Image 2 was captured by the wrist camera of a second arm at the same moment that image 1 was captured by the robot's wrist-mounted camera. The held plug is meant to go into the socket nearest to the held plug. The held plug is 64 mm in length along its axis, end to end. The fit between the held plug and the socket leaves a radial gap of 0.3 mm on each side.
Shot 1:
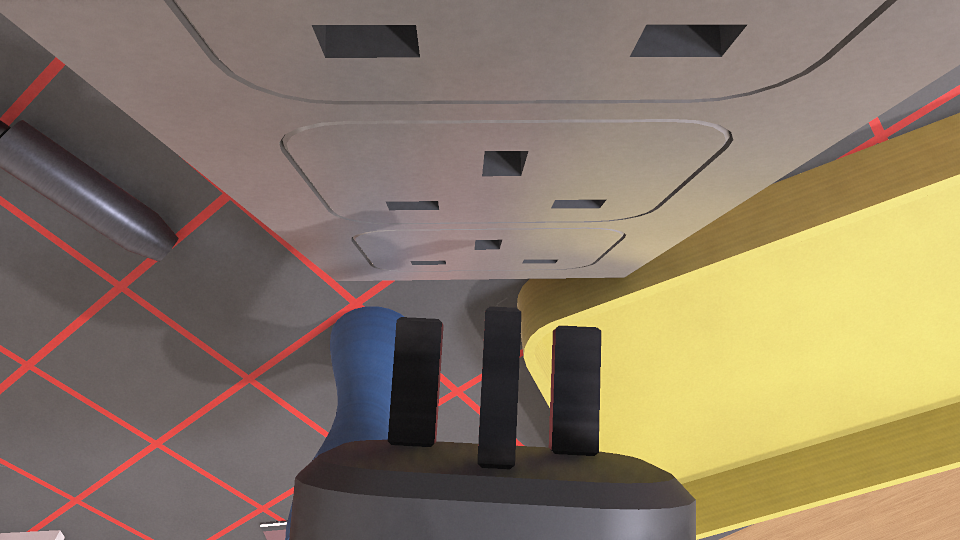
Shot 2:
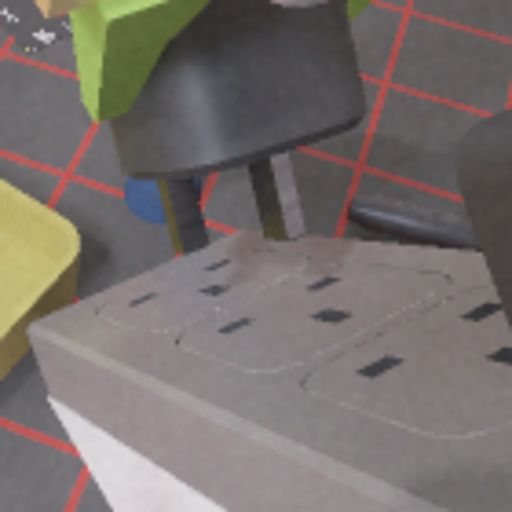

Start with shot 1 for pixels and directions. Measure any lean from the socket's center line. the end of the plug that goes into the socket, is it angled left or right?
right
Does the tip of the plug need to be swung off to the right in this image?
No.
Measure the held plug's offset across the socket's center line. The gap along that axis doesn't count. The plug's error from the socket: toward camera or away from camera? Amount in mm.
Away from camera, 7.7 mm.
